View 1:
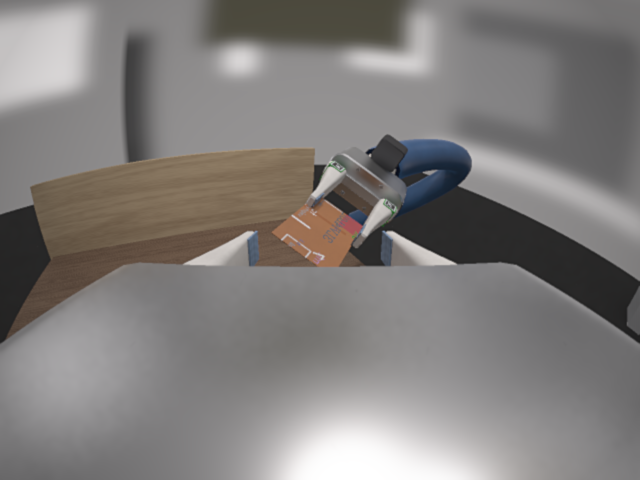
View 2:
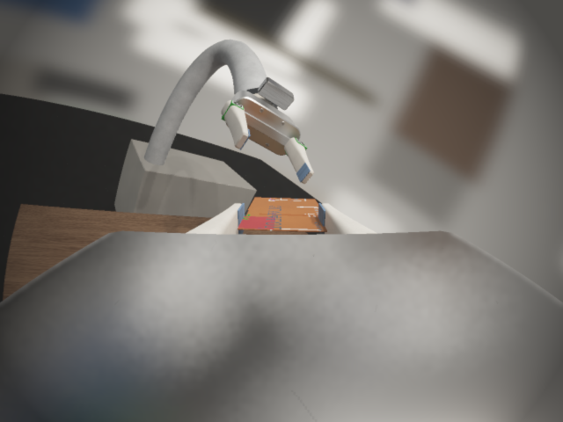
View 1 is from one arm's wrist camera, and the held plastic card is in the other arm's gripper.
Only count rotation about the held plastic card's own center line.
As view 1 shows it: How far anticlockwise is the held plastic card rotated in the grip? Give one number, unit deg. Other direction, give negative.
2
